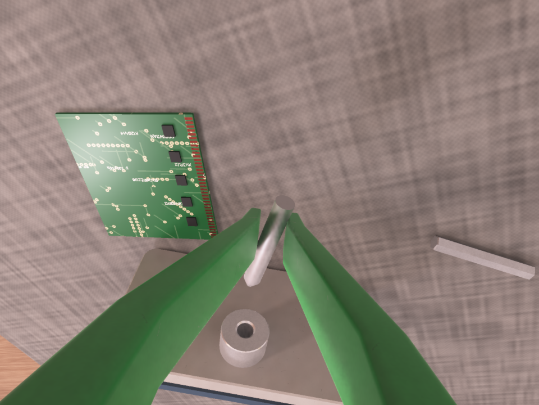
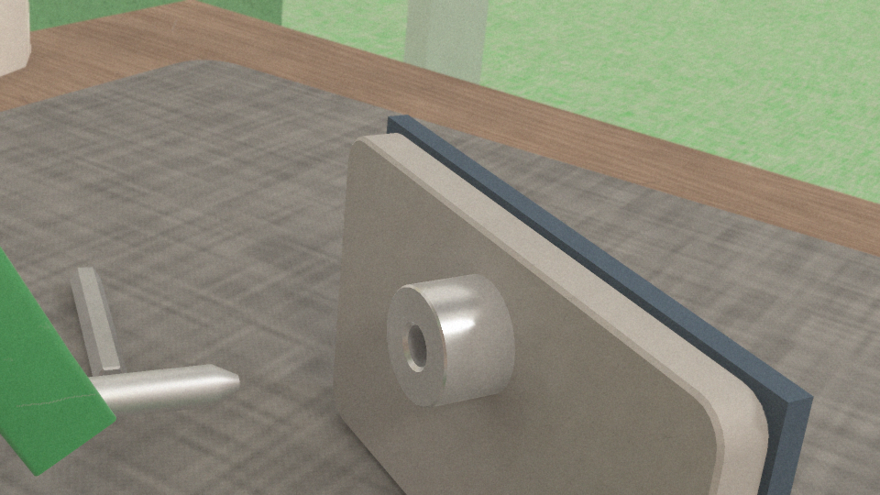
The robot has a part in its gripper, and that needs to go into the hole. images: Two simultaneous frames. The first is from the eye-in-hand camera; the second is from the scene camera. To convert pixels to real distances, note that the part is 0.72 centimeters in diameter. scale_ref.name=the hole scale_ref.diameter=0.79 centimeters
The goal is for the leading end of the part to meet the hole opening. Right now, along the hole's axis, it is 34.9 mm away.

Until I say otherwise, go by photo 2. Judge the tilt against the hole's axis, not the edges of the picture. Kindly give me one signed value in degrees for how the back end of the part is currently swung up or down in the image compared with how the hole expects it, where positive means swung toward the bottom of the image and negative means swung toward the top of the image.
-4°
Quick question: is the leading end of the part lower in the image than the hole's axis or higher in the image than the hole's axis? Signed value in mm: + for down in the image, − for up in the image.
1
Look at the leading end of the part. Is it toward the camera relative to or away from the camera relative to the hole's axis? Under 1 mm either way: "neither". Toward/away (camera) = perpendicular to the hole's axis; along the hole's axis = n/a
toward
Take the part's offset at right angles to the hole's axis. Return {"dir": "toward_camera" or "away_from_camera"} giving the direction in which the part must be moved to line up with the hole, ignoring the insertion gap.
{"dir": "away_from_camera"}
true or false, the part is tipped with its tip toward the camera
true
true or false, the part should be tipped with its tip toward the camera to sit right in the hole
false
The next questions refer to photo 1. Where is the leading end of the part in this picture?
x=249, y=284
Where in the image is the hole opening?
x=245, y=329
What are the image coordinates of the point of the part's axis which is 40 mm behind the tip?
x=278, y=217
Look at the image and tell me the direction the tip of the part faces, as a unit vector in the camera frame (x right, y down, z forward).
[-0.30, 0.71, 0.63]
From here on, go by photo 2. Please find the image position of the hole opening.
x=414, y=346
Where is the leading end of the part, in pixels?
x=238, y=382
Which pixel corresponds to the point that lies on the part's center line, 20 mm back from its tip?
x=118, y=395
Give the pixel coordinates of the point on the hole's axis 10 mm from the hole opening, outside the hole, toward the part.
x=365, y=355
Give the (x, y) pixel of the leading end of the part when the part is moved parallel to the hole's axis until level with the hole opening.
x=418, y=349
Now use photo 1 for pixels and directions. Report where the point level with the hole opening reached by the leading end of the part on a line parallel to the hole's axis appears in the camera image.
x=242, y=329
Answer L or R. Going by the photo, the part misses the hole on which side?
L
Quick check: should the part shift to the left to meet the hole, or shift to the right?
It should shift to the right.
